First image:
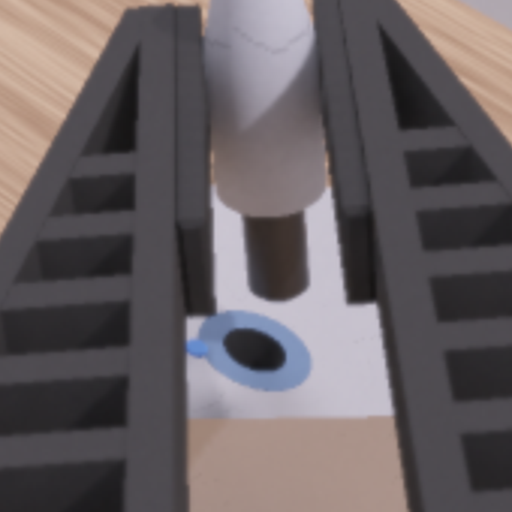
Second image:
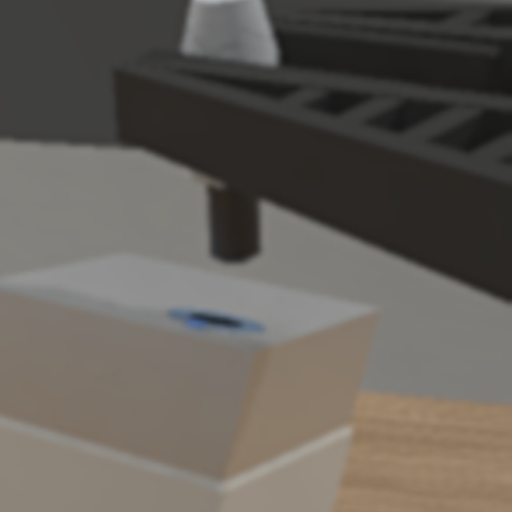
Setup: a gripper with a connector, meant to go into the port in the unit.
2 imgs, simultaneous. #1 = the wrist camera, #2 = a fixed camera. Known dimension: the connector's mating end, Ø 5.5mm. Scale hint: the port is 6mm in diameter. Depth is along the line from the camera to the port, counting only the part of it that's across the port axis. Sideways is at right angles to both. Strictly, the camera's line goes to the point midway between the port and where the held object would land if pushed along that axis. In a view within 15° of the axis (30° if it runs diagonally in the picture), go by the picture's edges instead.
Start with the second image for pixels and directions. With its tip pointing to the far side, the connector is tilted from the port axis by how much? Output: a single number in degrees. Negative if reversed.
16

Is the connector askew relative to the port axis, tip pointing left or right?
Right

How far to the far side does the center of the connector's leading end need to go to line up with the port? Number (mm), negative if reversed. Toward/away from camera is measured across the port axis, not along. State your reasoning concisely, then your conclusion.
The second image: tip at (235, 258), port at (215, 320)
The first image: tip at (279, 289), port at (254, 350)
Let g be the gap along the axis, d the offset away from the second image's camera, and s the offset to the right in the second image
s ≈ 0.5 mm
In the second image it looks 7.4 mm out along the axis: 0.98 g + 0.19 d = 7.4
In the first image it looks 0.1 mm across the axis (right is positive): 0.62 d + 0.79 s = 0.1
Solving: g = 7.6 mm, d = -0.5 mm
Answer: 0.5

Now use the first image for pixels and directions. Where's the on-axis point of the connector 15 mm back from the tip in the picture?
(267, 145)

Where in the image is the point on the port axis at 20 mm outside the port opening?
(323, 172)

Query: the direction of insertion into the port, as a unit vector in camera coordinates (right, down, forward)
[-0.27, 0.82, 0.51]

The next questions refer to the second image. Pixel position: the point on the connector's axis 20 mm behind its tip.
(229, 92)

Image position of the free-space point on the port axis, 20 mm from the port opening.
(256, 149)

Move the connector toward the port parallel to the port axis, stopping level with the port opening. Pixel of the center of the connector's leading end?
(220, 322)

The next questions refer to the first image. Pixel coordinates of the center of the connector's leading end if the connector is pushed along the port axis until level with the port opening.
(254, 355)
